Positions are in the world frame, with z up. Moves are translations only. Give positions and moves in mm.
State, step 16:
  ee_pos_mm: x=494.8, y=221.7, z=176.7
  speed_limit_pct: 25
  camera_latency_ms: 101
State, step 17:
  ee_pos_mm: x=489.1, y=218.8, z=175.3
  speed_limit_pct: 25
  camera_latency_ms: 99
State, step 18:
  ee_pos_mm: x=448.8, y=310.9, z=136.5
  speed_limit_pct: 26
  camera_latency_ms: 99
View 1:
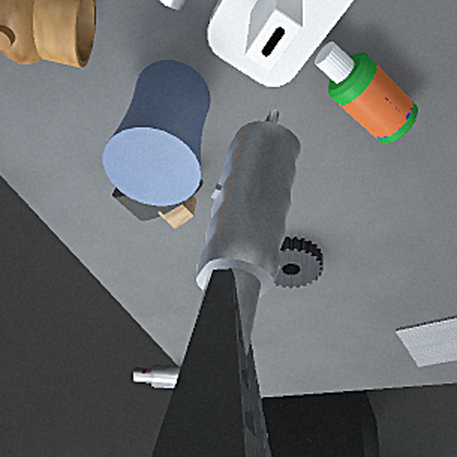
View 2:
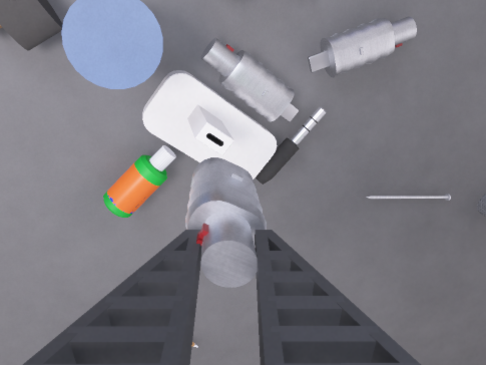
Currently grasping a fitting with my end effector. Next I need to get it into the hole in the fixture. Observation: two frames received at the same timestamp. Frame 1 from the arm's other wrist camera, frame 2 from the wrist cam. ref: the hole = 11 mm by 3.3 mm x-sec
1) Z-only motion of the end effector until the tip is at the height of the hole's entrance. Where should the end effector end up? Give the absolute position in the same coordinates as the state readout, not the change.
x=448.8, y=310.9, z=98.1
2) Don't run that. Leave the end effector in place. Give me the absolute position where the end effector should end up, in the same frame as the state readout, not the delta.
x=448.8, y=310.9, z=136.5
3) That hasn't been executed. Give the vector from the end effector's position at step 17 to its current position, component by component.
x=-40.3, y=92.1, z=-38.8
